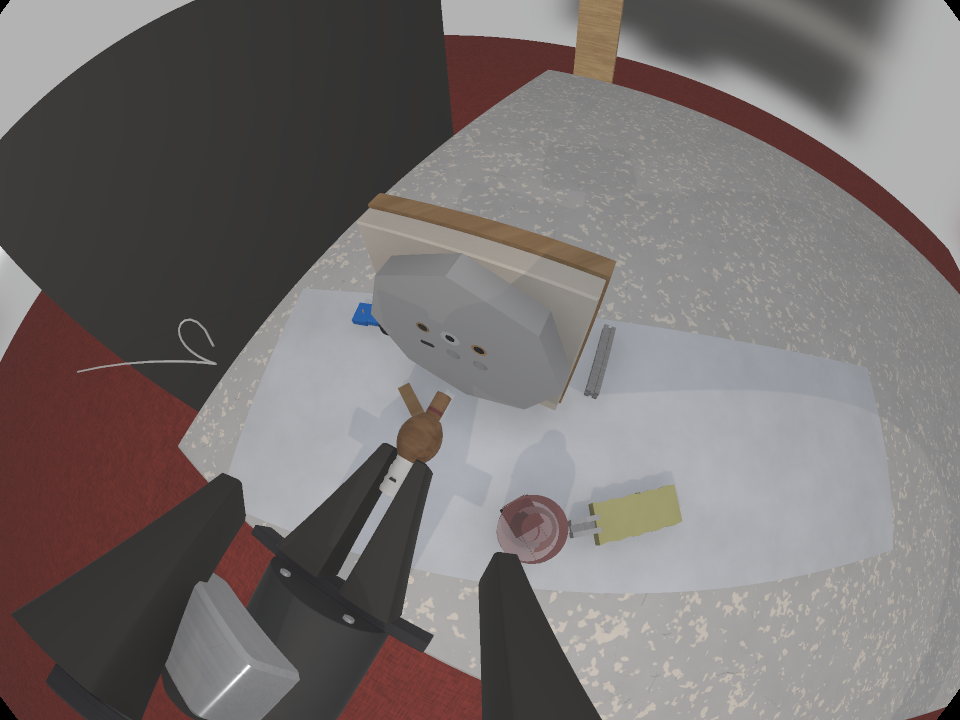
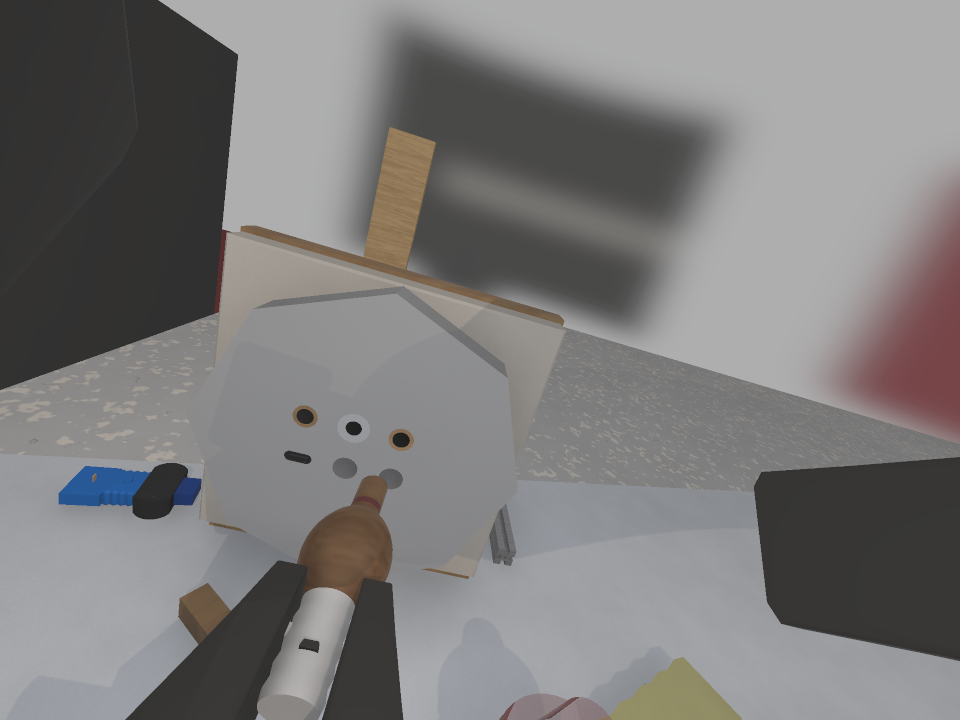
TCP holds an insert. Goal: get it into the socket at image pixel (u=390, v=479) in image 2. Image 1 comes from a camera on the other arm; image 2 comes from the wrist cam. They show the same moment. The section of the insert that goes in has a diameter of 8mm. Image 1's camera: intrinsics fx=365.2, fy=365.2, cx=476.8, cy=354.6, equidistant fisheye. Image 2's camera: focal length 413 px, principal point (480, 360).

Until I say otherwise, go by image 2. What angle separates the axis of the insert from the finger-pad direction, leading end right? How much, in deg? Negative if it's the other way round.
2
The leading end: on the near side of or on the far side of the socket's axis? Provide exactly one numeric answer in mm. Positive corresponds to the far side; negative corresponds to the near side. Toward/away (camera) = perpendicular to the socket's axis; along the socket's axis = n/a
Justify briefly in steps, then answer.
Image 2: leading end at (374, 485), socket at (390, 479)
Image 1: leading end at (444, 395), socket at (480, 365)
Let g be the gap along the axis, d the offset away from image 2's camera, and s the offset to the right in image 2
s ≈ -4.3 mm
In image 2 it looks 2.8 mm out along the axis: 0.59 g + 0.8 d + 0.02 s = 2.8
In image 1 it looks 20.7 mm out along the axis: 0.92 g + 0.39 d - 0.08 s = 20.7
Solving: g = 30.0 mm, d = -18.5 mm
=> -18.5
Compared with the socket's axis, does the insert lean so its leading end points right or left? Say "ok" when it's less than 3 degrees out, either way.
ok
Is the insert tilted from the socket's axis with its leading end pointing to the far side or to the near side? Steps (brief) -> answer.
Leading end at (374, 485)
50 mm back along its center line: (299, 681)
If it were straight, that would be at (311, 662)
The difference has a component of 22.6 px to the far side
At about 3.95 px/mm, that's 22.6 / 3.95 = 5.7 mm
Its tail end leans asin(5.7 / 50) = 7° that way, so its leading end points to the near side
=> Near side
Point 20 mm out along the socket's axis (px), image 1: (463, 395)
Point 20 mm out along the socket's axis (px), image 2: (379, 515)
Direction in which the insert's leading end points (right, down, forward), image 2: [0.04, -0.42, 0.91]
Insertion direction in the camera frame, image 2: [-0.02, -0.33, 0.94]
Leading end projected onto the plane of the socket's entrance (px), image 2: (392, 433)
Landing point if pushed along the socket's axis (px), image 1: (472, 346)
